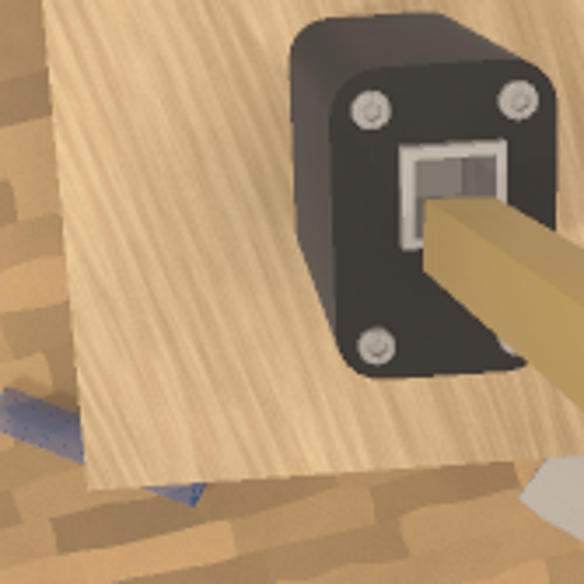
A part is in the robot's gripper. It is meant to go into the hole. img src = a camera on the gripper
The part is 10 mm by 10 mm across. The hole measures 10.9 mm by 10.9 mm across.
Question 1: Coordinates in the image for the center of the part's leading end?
[460, 234]
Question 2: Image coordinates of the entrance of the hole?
[455, 197]
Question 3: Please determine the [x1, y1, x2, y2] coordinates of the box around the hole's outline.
[413, 154, 496, 239]
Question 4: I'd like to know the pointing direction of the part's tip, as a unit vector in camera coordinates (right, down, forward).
[-0.10, -0.19, 0.98]
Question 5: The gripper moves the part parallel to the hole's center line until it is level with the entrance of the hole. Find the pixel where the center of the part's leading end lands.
[458, 232]
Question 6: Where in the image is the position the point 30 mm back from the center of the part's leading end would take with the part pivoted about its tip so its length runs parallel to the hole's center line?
[525, 315]
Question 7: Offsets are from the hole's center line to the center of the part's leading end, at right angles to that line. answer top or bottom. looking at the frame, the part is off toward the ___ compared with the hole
bottom
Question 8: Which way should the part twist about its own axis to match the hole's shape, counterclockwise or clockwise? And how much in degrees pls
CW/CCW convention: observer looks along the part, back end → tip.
Counterclockwise, 3 degrees
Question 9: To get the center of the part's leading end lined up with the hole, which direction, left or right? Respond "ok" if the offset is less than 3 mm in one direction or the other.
ok
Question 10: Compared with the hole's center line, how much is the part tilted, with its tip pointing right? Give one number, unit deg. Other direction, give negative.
-4
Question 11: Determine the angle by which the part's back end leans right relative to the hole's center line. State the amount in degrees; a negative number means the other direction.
+4
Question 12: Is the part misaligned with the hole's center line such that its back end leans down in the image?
No
